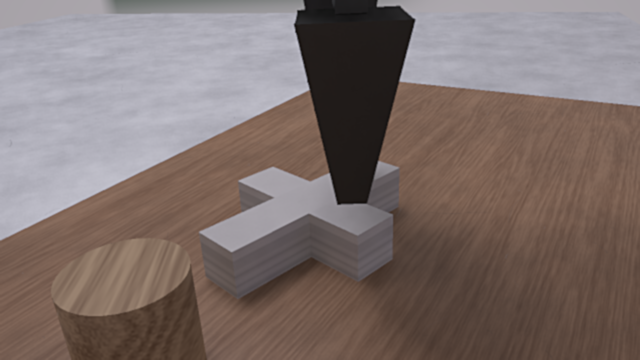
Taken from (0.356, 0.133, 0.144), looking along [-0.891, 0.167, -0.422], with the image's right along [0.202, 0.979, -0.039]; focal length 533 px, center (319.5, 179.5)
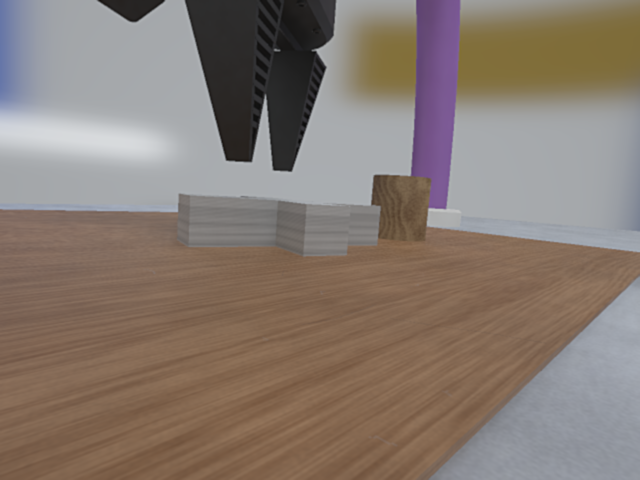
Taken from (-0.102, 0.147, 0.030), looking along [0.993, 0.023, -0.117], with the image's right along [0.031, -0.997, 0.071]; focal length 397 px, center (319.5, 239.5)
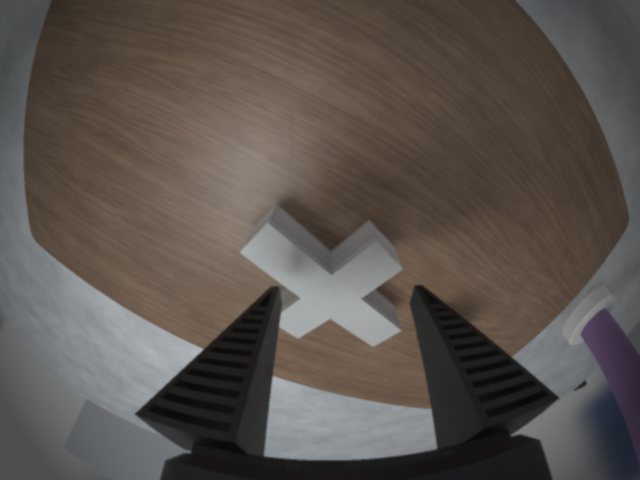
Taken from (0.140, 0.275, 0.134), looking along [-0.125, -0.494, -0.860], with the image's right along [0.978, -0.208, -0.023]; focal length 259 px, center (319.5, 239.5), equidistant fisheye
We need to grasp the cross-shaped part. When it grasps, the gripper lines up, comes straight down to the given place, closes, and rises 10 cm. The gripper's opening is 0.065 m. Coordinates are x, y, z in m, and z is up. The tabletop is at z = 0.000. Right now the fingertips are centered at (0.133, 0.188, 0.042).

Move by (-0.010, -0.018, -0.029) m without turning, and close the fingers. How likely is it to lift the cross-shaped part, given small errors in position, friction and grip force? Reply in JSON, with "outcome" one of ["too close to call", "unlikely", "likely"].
{"outcome": "likely"}

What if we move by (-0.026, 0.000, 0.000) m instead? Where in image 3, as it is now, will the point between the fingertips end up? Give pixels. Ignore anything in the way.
(295, 303)
